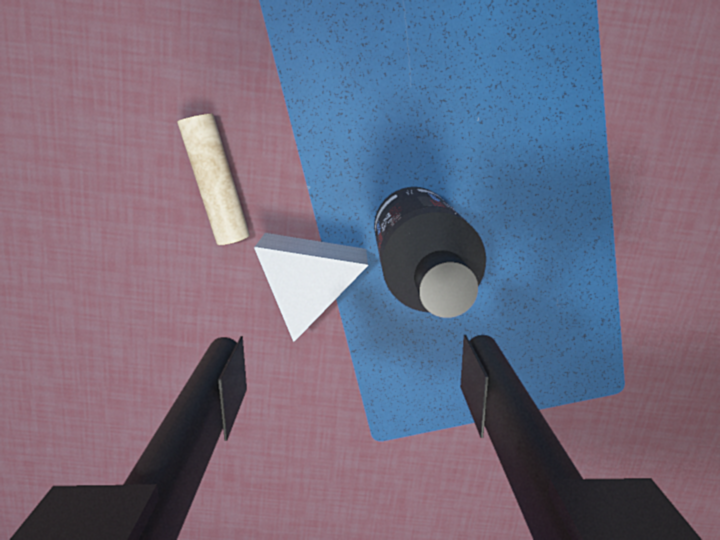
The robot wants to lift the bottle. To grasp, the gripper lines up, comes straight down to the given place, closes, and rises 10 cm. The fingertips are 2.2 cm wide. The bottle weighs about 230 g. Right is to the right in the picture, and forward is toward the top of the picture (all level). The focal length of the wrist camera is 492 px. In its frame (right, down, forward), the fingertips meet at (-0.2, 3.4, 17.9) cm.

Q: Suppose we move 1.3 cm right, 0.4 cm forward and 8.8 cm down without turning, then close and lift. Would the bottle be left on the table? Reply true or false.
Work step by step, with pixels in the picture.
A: Open fingertips: (302, 278) and (450, 277)
Their height above the table: 12.0 cm
Way in: a finger hits the bottle at (464, 273).
Answer: true

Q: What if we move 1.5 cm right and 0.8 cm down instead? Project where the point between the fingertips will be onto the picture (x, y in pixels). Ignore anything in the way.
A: (392, 352)

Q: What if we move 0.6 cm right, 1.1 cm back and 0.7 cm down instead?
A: (370, 379)

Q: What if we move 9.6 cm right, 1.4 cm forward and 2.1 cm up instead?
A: (653, 350)

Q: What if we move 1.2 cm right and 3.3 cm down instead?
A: (382, 324)
